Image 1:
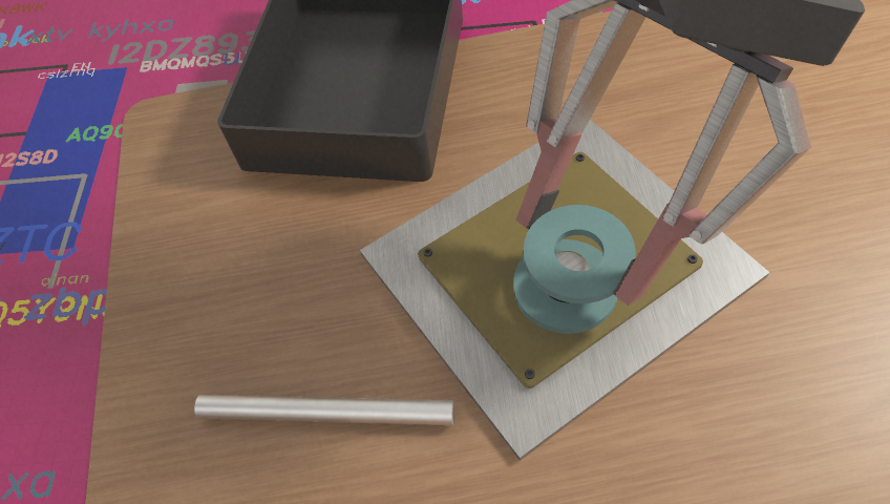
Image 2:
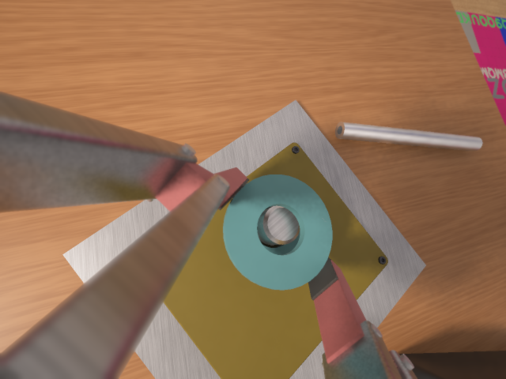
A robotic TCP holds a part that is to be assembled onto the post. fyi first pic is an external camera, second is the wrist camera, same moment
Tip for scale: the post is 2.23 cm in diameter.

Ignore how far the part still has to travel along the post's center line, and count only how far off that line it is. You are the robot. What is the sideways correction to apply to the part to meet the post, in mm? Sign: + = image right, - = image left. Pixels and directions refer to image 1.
-4.8 mm
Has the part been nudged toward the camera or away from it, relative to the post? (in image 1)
Away from it
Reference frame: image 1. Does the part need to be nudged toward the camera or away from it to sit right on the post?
Toward it
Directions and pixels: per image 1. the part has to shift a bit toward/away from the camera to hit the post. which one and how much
toward, 4.4 mm
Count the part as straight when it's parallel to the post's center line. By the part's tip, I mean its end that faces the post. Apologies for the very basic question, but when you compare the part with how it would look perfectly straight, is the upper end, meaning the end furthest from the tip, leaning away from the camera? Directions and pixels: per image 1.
No
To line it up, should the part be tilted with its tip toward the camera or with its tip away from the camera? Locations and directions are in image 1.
Tilt it 2° with its tip toward the camera.
